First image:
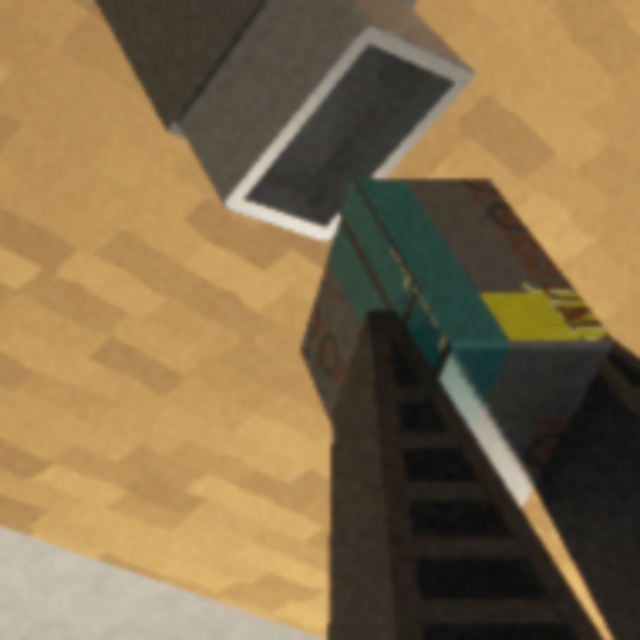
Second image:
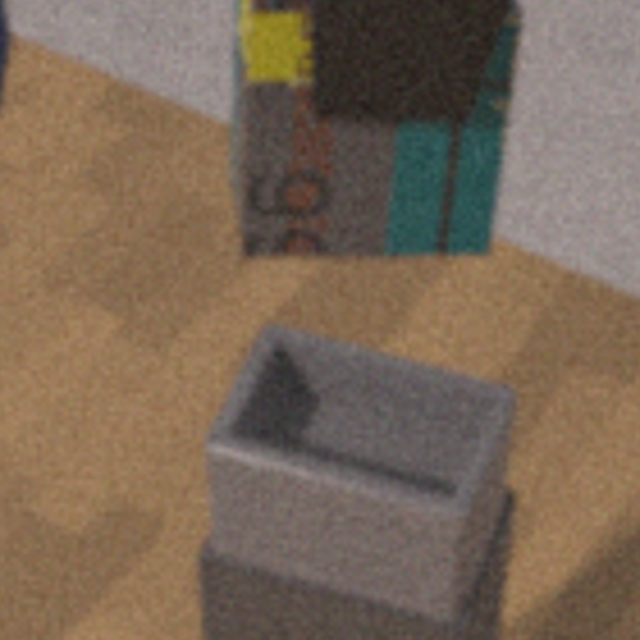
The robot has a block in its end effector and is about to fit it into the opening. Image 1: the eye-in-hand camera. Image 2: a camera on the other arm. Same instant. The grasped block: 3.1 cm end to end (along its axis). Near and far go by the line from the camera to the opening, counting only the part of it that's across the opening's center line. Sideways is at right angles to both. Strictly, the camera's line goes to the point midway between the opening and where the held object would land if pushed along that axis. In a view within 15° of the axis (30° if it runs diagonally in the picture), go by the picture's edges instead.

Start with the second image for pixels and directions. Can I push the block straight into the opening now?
Not yet. Swing the block's rear end 3° to the left and 9° toward the viewer, pivoting on its leading end. Turn it 26° clockwise, as seen from its rear end. Shift the block 1 mm to the right and 6 mm toward the viewer. Then slide it straight in.
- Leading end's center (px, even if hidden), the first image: (386, 266)
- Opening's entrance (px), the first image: (345, 142)
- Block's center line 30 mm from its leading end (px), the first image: (481, 434)
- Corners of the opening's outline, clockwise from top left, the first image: (368, 42), (456, 82), (326, 228), (241, 199)
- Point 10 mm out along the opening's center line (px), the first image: (376, 182)
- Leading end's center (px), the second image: (357, 217)
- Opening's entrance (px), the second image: (362, 415)
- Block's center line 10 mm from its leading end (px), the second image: (363, 143)
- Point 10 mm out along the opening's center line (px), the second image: (364, 359)
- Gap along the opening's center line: 27 mm
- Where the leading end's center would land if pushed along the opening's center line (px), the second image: (353, 376)
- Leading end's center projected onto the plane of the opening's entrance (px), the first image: (303, 148)
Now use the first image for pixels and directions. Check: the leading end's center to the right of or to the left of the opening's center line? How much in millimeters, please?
Left, 5 mm
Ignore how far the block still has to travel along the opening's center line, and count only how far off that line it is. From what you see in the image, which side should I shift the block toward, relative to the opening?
The right
